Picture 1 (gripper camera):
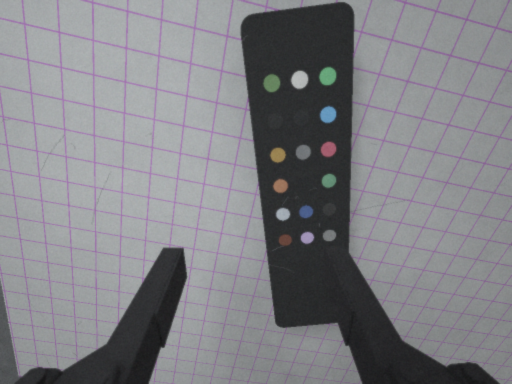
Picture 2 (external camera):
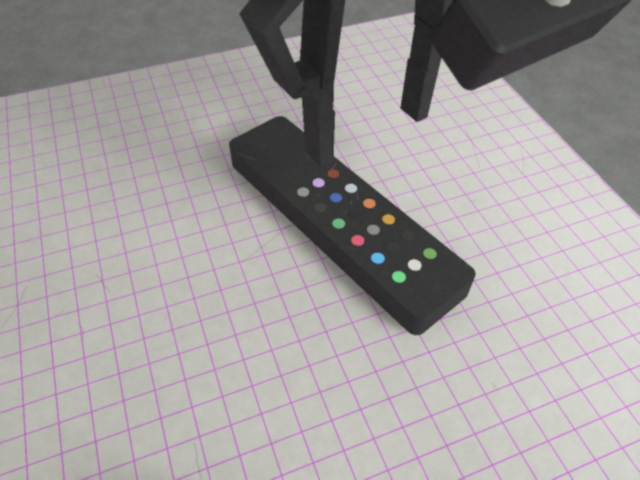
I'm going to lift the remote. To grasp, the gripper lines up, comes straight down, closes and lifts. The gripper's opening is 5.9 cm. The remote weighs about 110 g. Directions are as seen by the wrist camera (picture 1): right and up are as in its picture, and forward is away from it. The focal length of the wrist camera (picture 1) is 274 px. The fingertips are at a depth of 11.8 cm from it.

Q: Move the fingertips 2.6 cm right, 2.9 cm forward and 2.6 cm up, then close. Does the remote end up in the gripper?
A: Yes.

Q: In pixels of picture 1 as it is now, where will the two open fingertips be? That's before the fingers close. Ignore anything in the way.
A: (248, 200) and (358, 199)

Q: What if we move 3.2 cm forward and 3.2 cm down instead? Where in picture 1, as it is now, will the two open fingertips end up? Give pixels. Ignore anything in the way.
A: (200, 306) and (308, 305)

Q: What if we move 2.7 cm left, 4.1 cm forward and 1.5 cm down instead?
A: (156, 270) and (258, 269)

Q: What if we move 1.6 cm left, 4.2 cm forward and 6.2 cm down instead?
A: (177, 350) and (278, 348)

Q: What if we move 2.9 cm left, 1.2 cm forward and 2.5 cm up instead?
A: (131, 203) and (255, 202)

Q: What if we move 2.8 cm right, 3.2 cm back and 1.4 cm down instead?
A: (247, 332) and (434, 330)

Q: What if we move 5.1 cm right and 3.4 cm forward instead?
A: (294, 246) and (400, 245)

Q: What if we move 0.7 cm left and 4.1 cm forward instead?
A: (191, 244) and (292, 243)
